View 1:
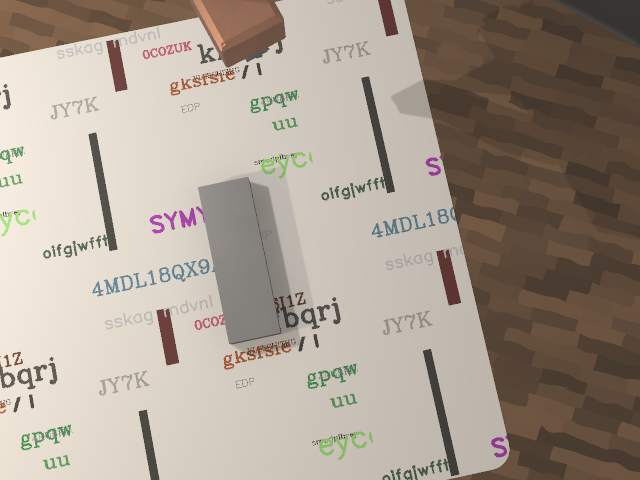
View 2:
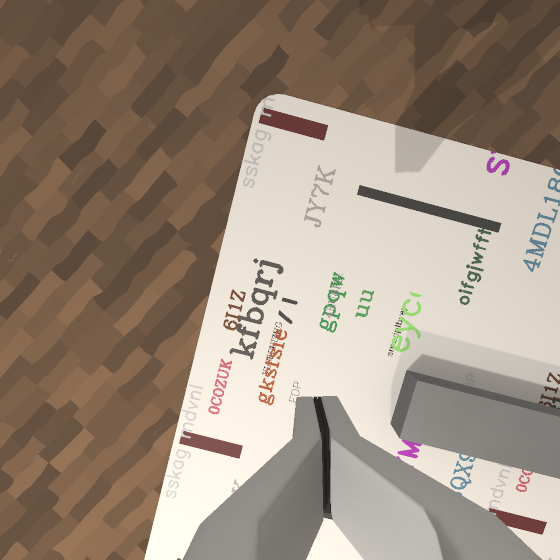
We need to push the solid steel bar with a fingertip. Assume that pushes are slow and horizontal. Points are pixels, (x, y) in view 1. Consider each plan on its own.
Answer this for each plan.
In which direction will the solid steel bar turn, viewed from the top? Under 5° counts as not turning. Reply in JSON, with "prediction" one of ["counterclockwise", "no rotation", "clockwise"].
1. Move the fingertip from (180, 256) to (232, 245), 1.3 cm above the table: {"prediction": "clockwise"}
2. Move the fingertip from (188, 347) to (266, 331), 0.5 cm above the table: {"prediction": "counterclockwise"}
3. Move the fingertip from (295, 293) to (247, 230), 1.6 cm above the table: {"prediction": "counterclockwise"}
